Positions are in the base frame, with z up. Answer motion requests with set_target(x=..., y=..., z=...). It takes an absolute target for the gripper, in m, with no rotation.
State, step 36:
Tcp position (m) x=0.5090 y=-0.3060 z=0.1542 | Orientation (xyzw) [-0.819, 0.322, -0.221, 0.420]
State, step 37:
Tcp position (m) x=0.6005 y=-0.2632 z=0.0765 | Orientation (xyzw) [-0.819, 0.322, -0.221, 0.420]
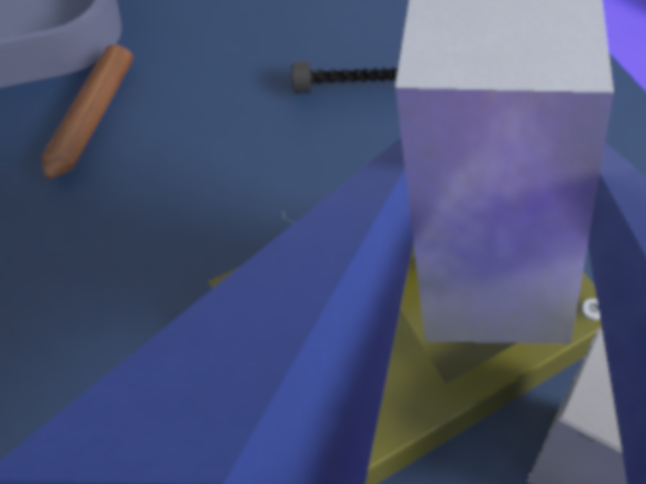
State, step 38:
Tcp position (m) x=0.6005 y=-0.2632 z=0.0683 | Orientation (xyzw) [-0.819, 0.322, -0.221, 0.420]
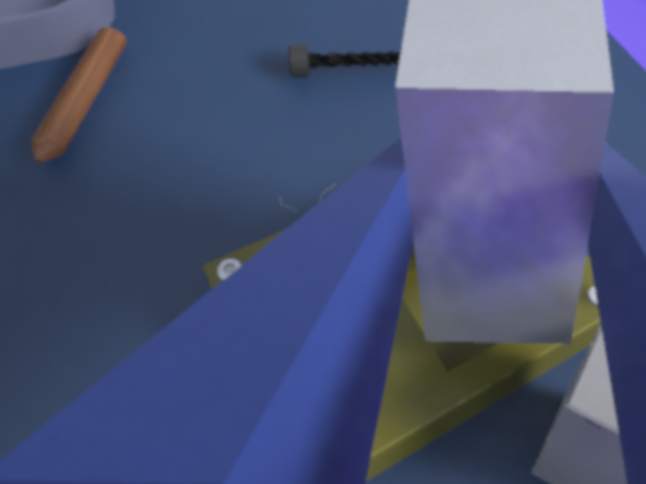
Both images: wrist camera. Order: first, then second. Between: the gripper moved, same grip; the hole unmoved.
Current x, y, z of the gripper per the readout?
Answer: x=0.6005 y=-0.2632 z=0.0683
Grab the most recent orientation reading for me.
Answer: [-0.819, 0.322, -0.221, 0.420]
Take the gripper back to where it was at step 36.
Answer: set_target(x=0.5090, y=-0.3060, z=0.1542)
